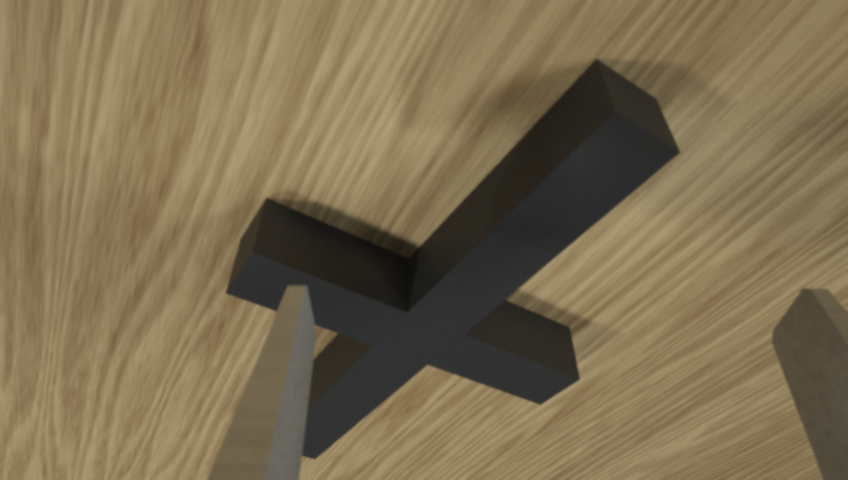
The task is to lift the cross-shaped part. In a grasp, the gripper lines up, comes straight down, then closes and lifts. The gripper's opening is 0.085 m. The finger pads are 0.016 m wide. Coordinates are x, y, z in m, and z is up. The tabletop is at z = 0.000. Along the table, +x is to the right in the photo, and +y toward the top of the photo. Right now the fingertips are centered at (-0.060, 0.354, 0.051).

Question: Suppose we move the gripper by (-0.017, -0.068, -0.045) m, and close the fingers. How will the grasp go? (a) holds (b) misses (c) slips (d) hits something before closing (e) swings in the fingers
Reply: a
